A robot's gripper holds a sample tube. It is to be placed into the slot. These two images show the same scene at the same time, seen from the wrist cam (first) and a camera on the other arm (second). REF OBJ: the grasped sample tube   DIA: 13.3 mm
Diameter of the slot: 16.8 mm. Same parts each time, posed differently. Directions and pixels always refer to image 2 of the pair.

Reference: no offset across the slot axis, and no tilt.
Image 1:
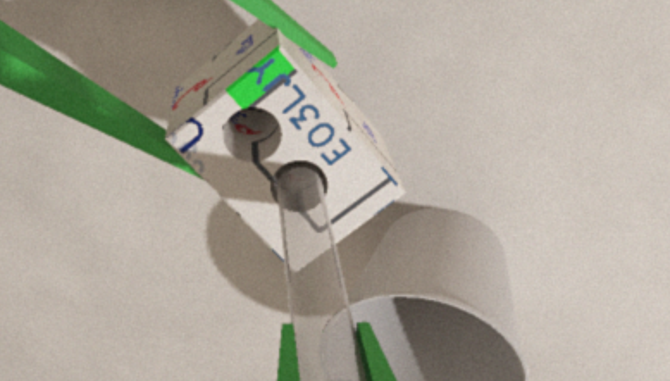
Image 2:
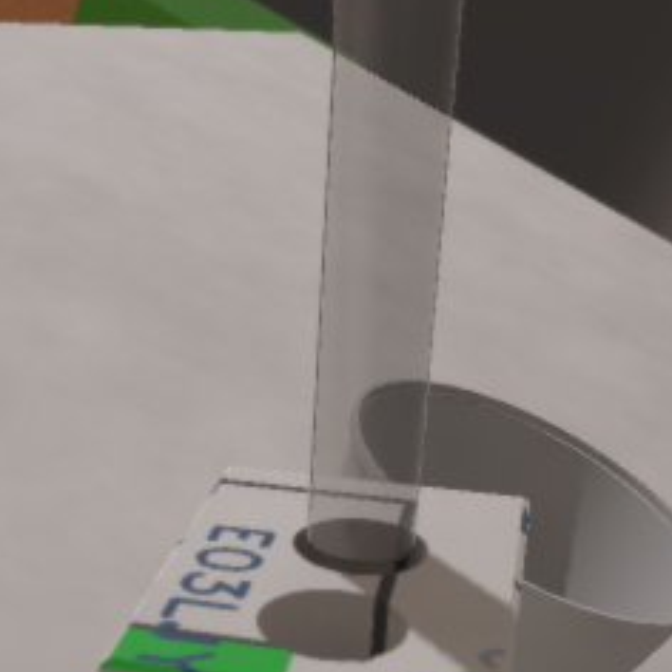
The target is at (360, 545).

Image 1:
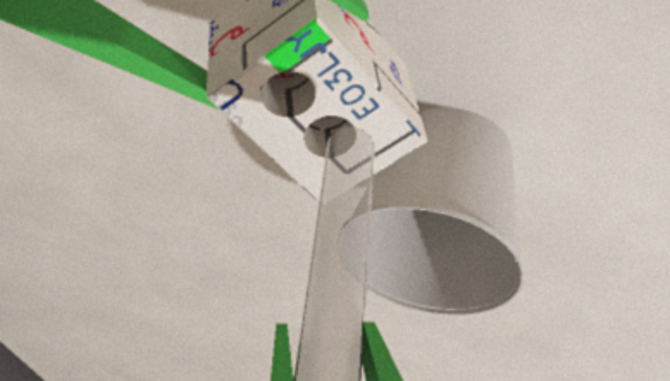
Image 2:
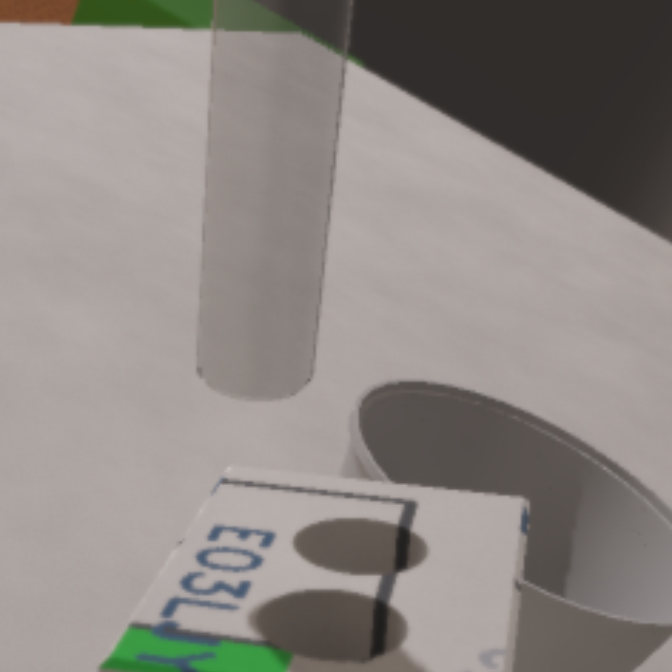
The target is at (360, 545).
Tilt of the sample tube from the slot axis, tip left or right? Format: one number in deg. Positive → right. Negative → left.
-3
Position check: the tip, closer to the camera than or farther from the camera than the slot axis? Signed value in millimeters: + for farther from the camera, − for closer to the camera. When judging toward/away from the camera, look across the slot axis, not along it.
-7.9
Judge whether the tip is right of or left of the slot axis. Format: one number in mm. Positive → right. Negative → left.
-13.5
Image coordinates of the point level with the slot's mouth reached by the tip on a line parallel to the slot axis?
(247, 567)

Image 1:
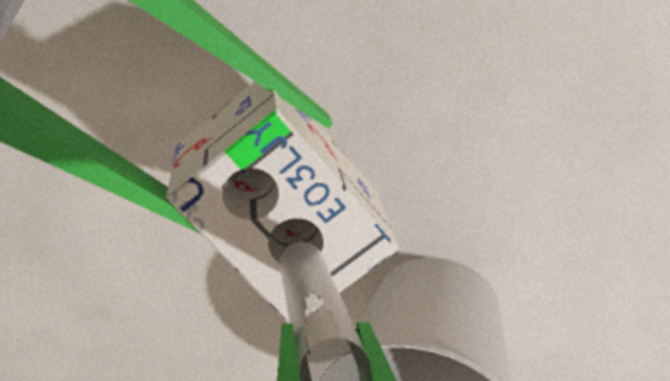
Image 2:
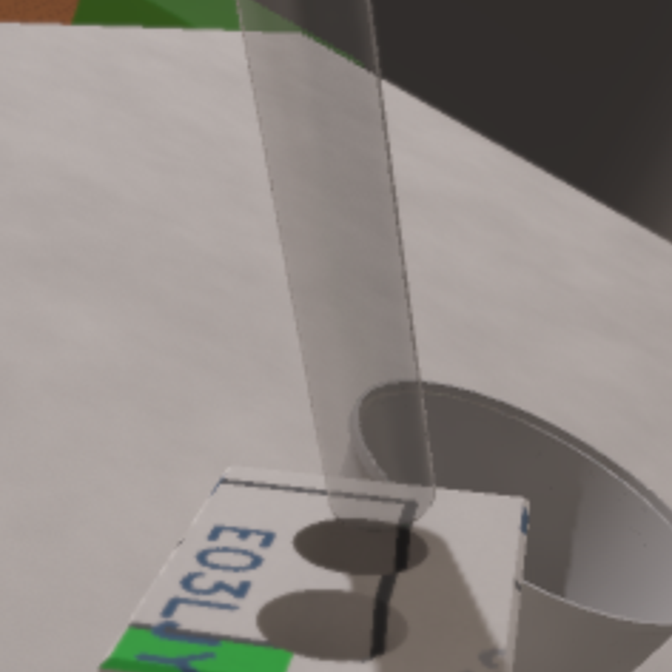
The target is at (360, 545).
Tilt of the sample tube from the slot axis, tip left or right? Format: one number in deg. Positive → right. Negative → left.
+11
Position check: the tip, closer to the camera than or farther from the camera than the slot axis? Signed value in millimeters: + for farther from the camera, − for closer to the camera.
+4.4
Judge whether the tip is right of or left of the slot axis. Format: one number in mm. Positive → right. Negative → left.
+2.5
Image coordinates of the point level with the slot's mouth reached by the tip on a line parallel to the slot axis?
(380, 532)
